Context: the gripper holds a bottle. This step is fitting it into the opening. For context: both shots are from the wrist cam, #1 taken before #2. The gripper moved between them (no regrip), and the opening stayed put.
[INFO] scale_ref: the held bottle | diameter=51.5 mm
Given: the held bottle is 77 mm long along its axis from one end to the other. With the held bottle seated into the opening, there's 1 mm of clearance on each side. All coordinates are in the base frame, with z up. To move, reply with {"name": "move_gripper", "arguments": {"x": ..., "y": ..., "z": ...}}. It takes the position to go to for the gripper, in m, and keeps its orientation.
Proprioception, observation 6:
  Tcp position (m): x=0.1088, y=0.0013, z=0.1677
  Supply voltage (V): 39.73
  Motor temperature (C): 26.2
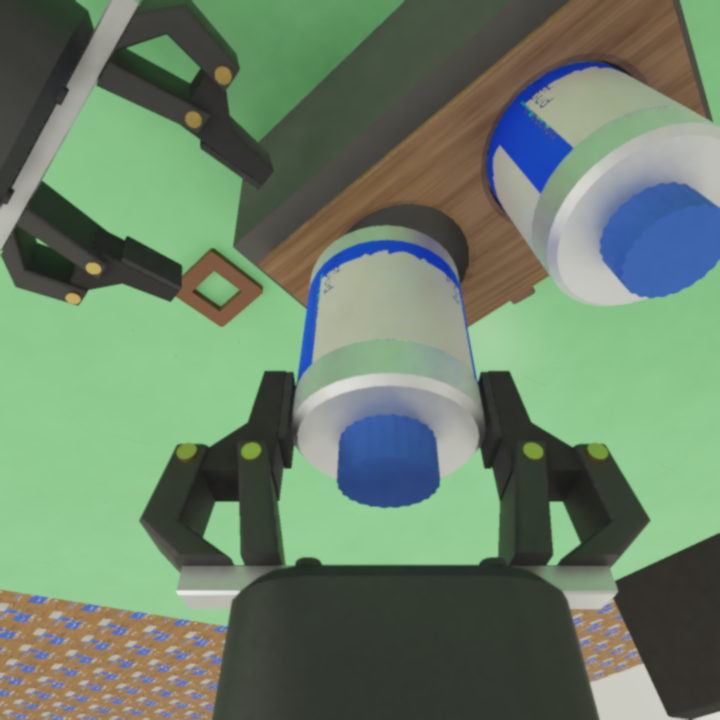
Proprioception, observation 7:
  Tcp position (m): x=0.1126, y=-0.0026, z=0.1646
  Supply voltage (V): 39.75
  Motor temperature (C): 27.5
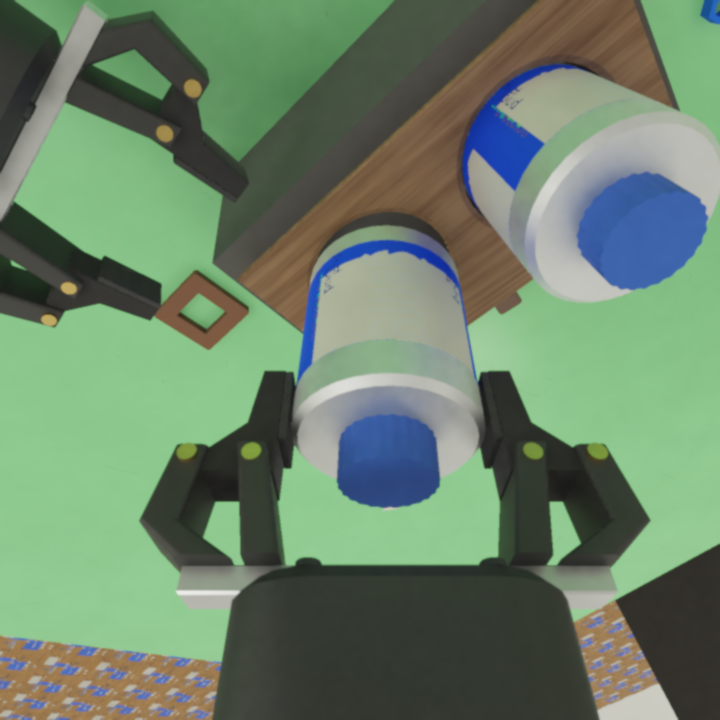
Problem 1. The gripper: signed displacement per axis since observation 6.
x=0.0038, y=-0.0039, z=-0.0031
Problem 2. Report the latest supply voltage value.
39.75 V
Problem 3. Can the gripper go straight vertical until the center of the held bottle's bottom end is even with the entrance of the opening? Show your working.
Now at x=0.1126, y=-0.0026, z=0.1646
Move by x=0.0000, y=0.0000, z=-0.0131
x: 0.1126 + 0.0000 = 0.1126
y: -0.0026 + 0.0000 = -0.0026
z: 0.1646 - 0.0131 = 0.1515
Final answer: {"name": "move_gripper", "arguments": {"x": 0.1126, "y": -0.0026, "z": 0.1515}}
